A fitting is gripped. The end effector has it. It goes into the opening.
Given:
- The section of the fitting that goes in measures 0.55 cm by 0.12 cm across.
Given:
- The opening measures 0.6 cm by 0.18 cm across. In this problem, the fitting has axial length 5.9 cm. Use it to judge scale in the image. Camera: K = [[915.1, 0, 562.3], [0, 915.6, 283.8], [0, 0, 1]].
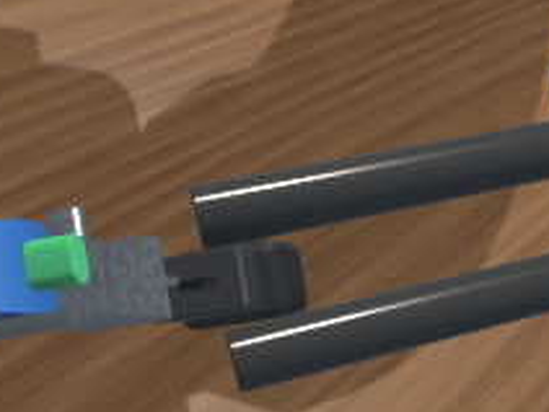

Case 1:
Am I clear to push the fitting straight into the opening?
Yes. It's lined up and straight, so guide it straight in.
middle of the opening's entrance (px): [195, 284]
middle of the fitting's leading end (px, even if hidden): [160, 283]
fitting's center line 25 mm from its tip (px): [41, 283]
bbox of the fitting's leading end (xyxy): [142, 277, 178, 290]
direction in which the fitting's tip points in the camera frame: [0.00, 0.00, 1.00]
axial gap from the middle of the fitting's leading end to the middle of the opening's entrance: 10.4 mm
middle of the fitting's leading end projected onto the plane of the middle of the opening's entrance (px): [195, 283]
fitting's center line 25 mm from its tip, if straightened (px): [41, 283]
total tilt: 0 degrees
